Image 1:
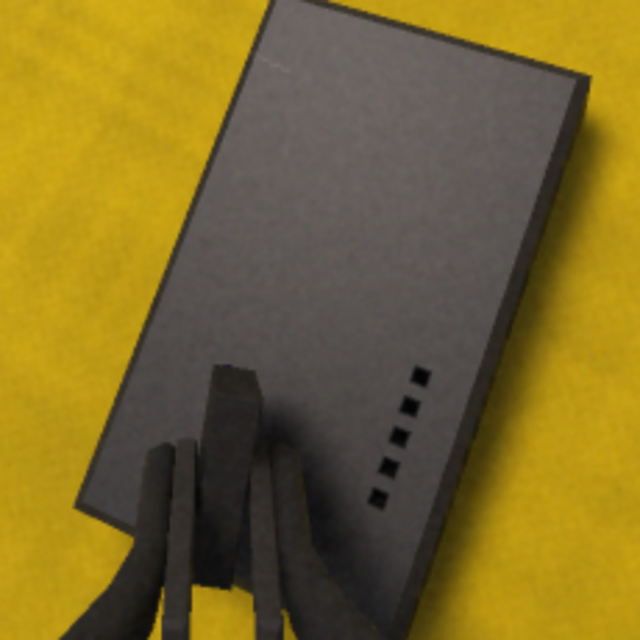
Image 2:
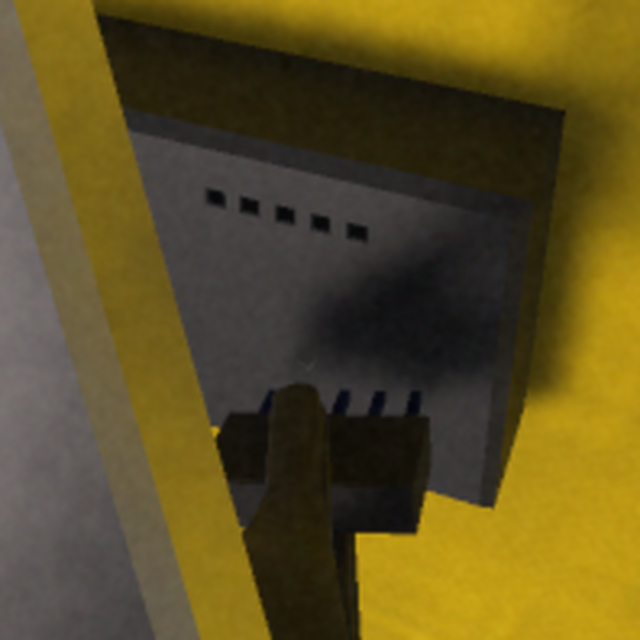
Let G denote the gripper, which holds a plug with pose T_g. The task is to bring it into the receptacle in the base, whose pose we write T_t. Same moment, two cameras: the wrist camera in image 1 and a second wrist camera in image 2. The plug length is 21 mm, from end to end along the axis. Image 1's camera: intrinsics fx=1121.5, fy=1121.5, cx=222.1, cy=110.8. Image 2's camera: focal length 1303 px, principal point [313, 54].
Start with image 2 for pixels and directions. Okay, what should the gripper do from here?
Tilt the plug's tail end 23 degrees farther from the camera, pivoting on its leading end. Turn it 11 degrees clockwise, as seen from its tail end. Shift the plug 12.8 mm left and 15.9 mm closer to the camera. Then slide it straight in.

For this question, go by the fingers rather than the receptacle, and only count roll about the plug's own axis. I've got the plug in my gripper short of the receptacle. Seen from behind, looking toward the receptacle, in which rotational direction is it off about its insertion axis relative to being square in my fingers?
Clockwise

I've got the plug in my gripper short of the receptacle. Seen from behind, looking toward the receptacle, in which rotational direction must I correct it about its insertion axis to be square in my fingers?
Counter-clockwise
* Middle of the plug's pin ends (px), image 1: [217, 429]
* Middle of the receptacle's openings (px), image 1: [399, 437]
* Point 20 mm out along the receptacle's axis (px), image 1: [375, 441]
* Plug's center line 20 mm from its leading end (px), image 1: [224, 489]
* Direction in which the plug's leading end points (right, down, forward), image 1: [-0.04, 0.00, 1.00]
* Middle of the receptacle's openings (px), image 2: [285, 215]
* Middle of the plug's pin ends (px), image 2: [345, 395]
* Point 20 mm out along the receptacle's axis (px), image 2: [194, 366]
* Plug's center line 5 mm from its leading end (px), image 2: [336, 418]
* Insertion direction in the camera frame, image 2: [0.35, -0.51, 0.79]
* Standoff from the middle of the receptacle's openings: 1.8 mm
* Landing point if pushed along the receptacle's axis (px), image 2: [351, 382]
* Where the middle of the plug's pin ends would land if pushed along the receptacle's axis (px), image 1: [221, 429]

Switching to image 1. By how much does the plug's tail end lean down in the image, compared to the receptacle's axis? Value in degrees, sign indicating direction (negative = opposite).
15

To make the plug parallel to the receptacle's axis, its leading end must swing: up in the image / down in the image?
Down

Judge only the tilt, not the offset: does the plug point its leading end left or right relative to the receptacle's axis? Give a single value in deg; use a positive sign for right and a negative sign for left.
-17
